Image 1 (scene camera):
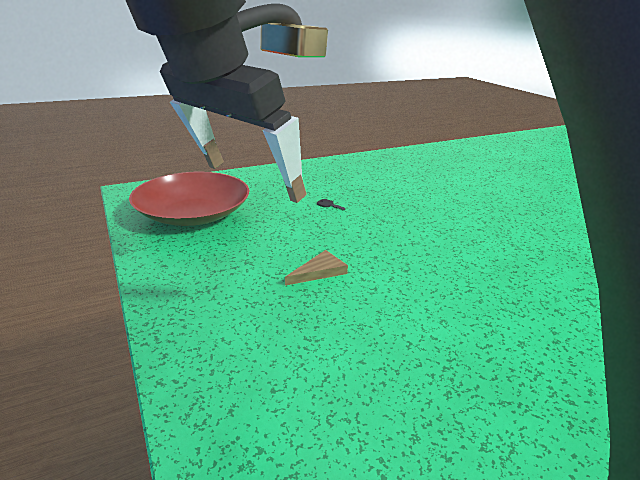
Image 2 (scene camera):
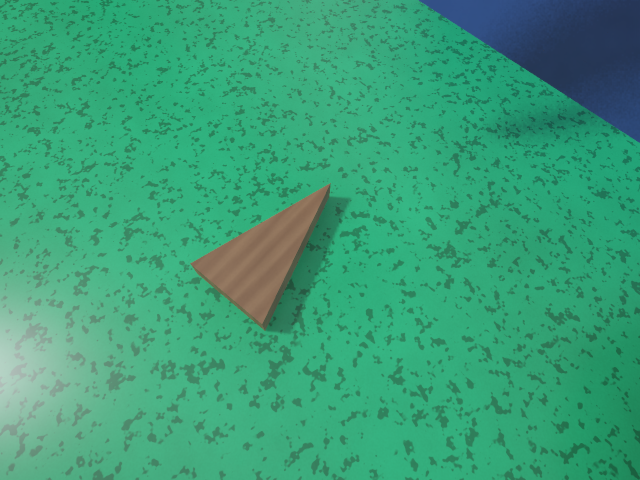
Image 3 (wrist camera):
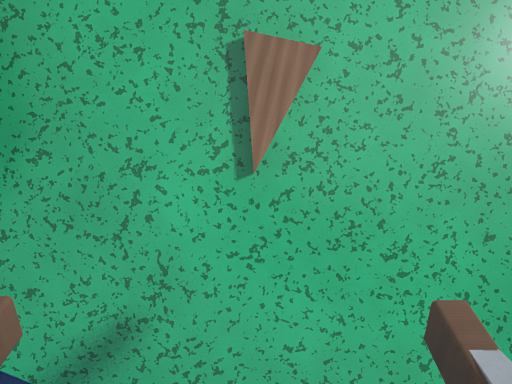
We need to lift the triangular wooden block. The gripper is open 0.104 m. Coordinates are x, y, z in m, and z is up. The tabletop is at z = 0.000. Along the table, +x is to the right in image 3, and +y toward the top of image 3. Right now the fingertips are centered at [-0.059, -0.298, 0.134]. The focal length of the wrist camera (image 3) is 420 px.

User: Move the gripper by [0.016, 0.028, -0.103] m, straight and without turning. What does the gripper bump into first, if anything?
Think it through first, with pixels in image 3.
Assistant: Path of the gripper's tip: [221, 318] to [273, 186]
Height above the table: 0.134 m to 0.031 m
Nothing is in the way.
Answer: Nothing

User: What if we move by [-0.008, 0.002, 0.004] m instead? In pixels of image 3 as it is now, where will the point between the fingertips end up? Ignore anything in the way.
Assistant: [186, 313]

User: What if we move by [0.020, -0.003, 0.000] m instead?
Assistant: [299, 331]
